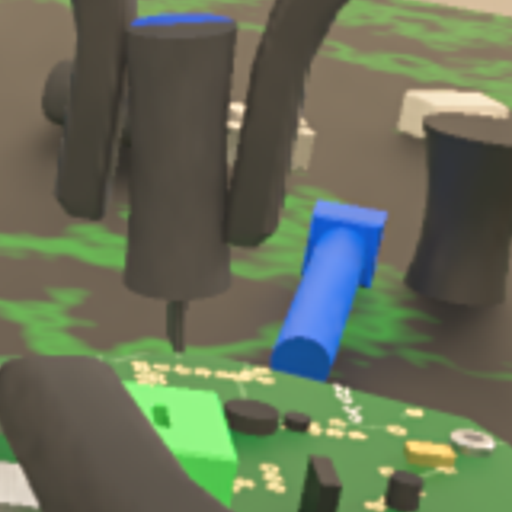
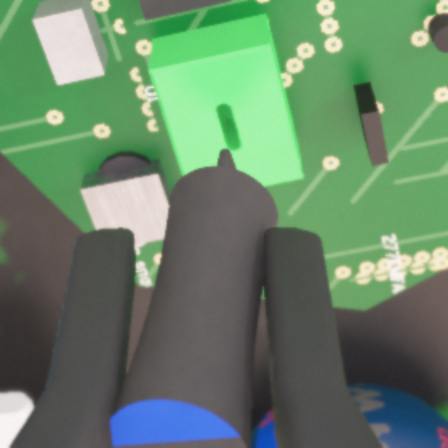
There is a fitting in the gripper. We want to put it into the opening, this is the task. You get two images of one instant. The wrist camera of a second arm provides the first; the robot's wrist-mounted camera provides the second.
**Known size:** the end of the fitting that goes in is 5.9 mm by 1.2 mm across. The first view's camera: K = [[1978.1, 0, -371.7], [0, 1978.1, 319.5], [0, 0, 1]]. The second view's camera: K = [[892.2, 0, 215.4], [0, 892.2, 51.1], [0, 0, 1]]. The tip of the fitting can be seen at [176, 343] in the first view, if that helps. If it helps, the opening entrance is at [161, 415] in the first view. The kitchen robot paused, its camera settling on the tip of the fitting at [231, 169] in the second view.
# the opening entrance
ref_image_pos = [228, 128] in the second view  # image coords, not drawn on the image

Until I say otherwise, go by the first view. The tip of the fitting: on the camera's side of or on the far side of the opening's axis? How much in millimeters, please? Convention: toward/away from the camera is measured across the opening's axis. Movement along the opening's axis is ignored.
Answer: 0.1 mm to the far side
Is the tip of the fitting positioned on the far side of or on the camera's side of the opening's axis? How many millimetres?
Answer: 0.1 mm to the far side
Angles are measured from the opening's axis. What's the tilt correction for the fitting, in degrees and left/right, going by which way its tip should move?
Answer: 8° left
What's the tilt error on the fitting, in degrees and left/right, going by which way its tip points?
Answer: 8° right
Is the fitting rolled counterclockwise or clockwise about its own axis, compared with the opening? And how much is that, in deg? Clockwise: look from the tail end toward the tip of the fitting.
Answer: 3 degrees counterclockwise
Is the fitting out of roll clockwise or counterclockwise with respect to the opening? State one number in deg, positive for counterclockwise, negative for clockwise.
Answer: 3
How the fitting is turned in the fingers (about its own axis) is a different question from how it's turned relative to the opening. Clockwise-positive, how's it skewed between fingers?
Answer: -17°
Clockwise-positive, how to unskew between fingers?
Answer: +17°
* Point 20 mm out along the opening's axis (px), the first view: [194, 230]
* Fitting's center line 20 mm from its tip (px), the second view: [202, 318]
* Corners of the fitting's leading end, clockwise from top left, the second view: [218, 148], [229, 146], [245, 190], [234, 192]
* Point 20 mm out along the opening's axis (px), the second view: [232, 249]
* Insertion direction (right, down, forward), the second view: [-0.01, -0.48, 0.88]
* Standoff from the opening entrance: 7.9 mm
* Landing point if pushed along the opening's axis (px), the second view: [230, 127]
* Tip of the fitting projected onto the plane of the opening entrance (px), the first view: [163, 415]
